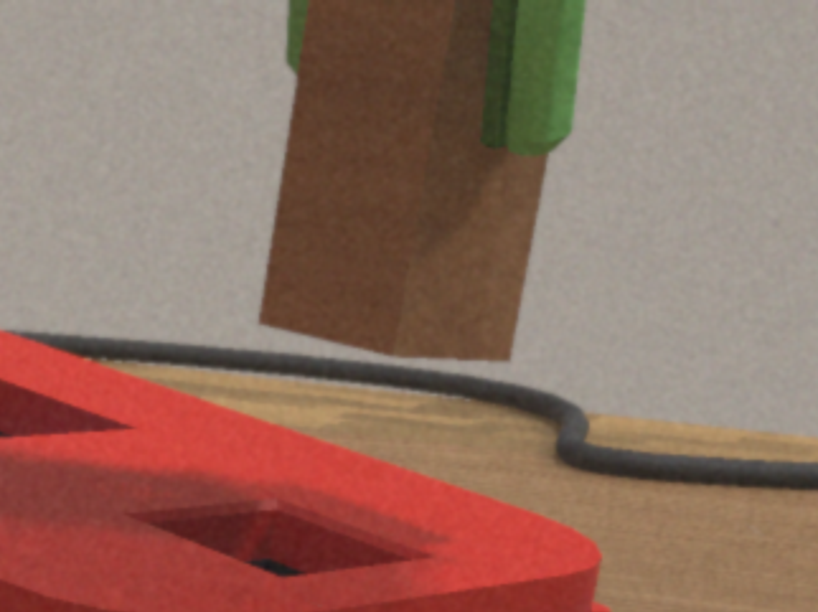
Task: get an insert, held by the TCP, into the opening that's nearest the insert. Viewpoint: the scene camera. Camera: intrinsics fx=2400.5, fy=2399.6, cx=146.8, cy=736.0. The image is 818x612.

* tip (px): (384, 343)
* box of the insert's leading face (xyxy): [257, 324, 509, 362]
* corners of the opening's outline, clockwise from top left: (135, 515), (277, 501), (424, 555), (282, 574)
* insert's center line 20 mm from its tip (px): (417, 150)
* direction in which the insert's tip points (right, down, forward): [-0.15, 0.95, 0.26]
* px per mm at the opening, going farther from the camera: 2.3
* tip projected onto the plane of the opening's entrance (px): (353, 527)
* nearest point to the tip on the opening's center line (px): (309, 346)
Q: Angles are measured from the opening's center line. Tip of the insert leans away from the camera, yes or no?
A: No
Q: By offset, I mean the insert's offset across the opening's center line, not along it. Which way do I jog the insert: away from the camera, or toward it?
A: toward
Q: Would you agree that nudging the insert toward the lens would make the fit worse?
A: No
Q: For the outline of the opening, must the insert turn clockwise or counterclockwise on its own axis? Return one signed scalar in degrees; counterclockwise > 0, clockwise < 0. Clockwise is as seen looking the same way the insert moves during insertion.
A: 0
